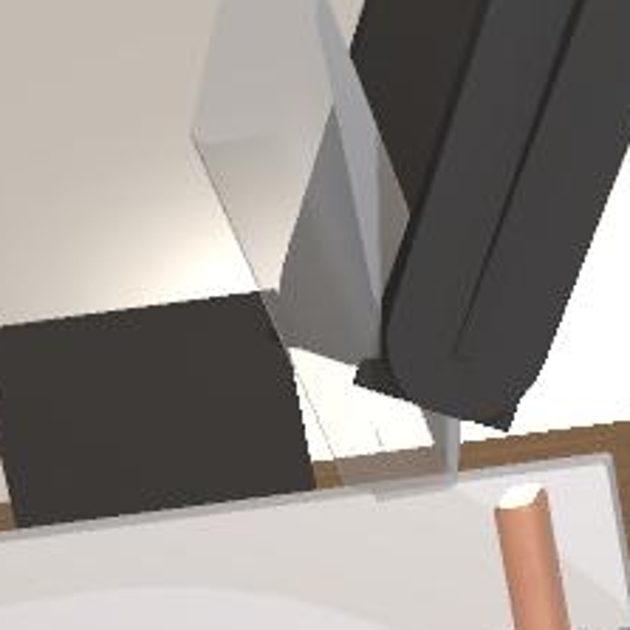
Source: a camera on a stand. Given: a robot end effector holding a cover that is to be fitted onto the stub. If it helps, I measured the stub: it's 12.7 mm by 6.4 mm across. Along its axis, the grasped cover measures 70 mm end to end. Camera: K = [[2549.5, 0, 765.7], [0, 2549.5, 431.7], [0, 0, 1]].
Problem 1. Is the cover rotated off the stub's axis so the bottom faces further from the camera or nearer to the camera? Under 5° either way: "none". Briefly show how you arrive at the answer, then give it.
If it were straight, the cover would be seen about 77° from end-on
It's seen about 50° from end-on
Its back end leans 77 - 50 = 27° nearer to the camera, so its bottom points further from the camera
Final answer: Further
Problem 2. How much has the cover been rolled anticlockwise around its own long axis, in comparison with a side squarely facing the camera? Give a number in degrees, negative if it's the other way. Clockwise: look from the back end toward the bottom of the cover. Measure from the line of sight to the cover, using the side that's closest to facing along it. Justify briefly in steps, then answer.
Across its bottom, its midline runs from [380, 459] to [460, 445]
Square to the camera, that would run from [381, 467] to [458, 436]
So it's rolled about 19° clockwise
Final answer: -19
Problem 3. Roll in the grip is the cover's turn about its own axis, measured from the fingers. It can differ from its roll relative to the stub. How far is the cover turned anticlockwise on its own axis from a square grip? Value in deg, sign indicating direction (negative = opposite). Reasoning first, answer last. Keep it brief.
Across its bottom, its midline runs from [380, 459] to [460, 445]
Square in the fingers, that would run from [385, 473] to [454, 430]
So it's rolled about 34° clockwise
Final answer: -34
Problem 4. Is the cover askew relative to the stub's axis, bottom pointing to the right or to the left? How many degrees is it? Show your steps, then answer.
Bottom at [420, 452]
50 mm back along its center line: [308, 179]
If it were straight, that would be at [356, 105]
The difference has a component of 55.4 px to the left
At about 7.55 px/mm, that's 55.4 / 7.55 = 7.3 mm
Its back end leans asin(7.3 / 50) = 8° that way, so its bottom points to the right
Final answer: Right, 8°
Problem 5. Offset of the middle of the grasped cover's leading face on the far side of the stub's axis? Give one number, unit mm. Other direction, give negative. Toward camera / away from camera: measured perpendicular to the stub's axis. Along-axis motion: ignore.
12.7
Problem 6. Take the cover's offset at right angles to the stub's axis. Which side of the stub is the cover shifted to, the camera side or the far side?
The far side, 12.7 mm.
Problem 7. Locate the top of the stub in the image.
[519, 495]
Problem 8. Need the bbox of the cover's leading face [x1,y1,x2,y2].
[375, 402, 463, 503]
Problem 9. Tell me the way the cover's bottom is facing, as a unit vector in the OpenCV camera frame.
[0.20, 0.71, 0.68]
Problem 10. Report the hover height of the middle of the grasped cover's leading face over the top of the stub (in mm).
5.6 mm
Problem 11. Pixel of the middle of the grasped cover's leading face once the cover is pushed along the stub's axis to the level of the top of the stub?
[427, 489]
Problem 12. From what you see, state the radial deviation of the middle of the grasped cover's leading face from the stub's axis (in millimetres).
17.9 mm
